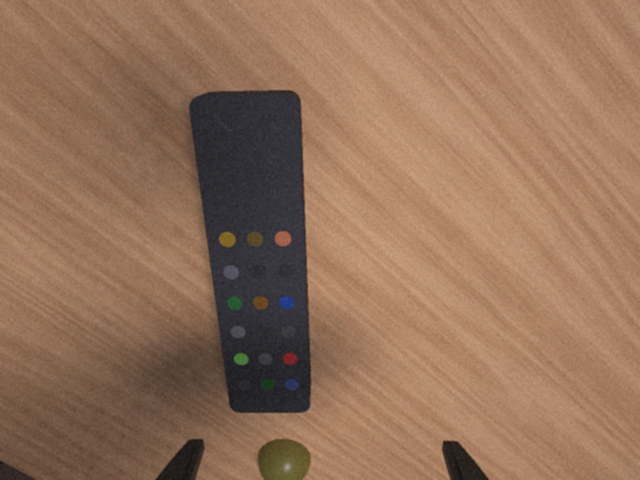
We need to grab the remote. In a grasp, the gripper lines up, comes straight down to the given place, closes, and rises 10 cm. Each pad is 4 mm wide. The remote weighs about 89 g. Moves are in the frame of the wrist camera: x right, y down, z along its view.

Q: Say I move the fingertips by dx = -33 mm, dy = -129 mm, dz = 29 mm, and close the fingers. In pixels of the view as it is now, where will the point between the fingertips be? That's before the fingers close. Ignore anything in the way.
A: (236, 76)

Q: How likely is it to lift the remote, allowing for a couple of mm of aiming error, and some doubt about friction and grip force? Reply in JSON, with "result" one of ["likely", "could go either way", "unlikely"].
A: {"result": "unlikely"}
